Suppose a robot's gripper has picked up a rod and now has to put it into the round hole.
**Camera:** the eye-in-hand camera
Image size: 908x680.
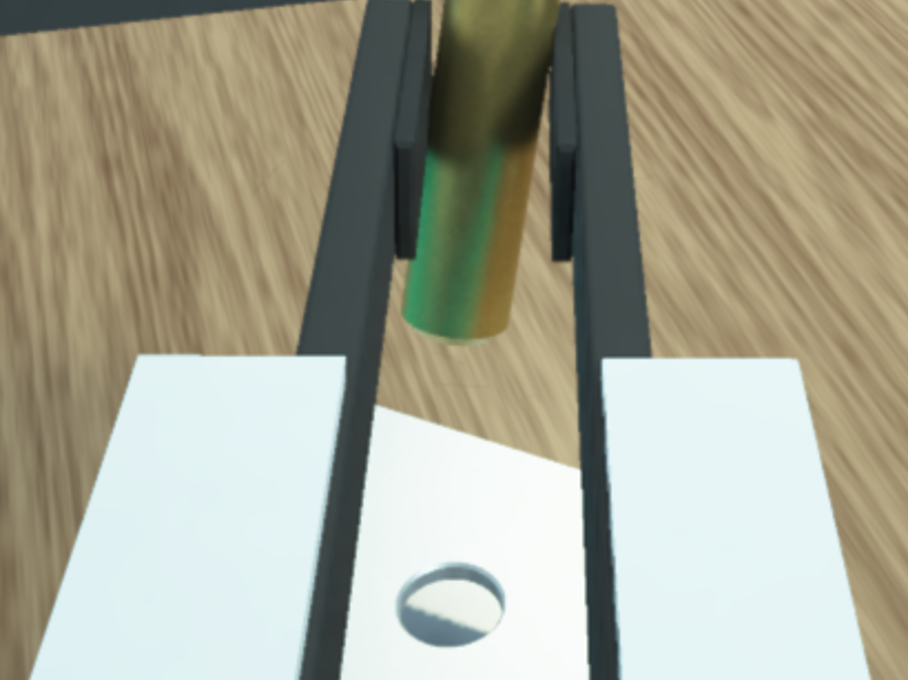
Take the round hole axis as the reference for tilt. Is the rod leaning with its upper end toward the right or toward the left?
Its upper end is leaning toward the right.
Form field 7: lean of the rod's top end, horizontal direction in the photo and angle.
Right, 7°
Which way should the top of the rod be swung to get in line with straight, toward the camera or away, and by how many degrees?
Toward the camera, 14°
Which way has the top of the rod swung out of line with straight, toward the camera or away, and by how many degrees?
Away from the camera, 14°
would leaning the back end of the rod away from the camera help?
no
